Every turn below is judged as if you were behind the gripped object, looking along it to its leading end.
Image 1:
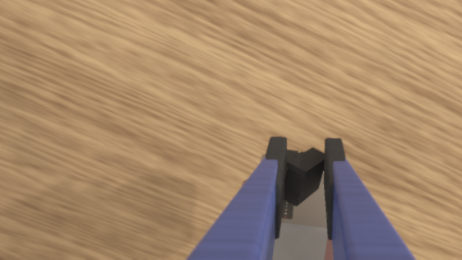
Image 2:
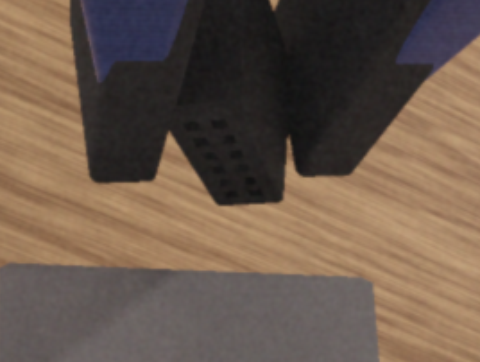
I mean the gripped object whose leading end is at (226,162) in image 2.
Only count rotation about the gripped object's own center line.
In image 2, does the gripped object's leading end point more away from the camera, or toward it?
Toward
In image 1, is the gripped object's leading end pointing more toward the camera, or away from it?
Away
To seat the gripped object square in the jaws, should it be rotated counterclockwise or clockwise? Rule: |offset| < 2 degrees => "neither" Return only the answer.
Counterclockwise
